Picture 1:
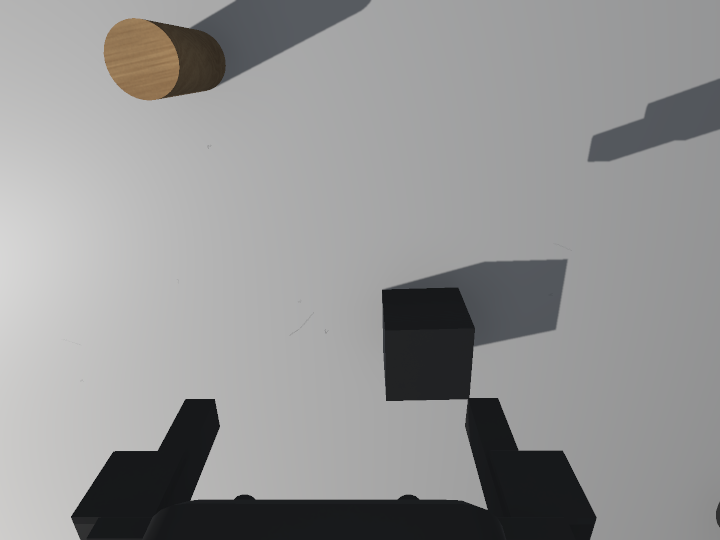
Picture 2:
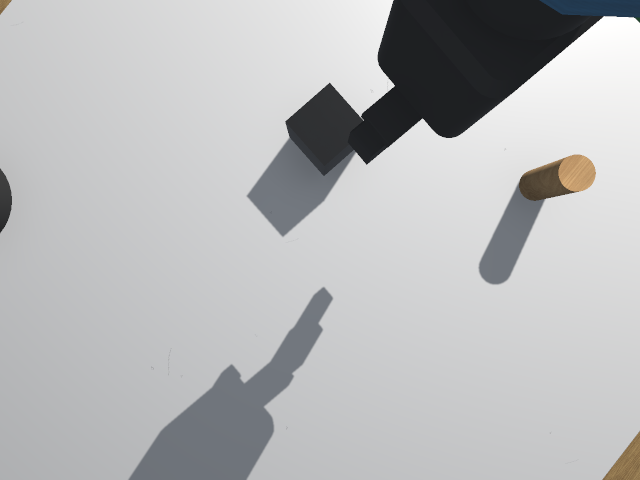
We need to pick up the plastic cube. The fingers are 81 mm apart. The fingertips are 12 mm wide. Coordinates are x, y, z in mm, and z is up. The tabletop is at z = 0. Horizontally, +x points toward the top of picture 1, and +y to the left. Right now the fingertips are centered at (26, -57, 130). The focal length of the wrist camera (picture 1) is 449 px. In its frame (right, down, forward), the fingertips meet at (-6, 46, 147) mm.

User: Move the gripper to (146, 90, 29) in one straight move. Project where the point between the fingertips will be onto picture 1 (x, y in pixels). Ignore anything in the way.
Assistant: (0, 20)

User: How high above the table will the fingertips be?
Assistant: 29 mm

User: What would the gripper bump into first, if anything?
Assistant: The wooden cylinder

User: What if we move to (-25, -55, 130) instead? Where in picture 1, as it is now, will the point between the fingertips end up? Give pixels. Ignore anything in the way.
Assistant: (337, 516)

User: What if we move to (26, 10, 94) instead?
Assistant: (178, 347)
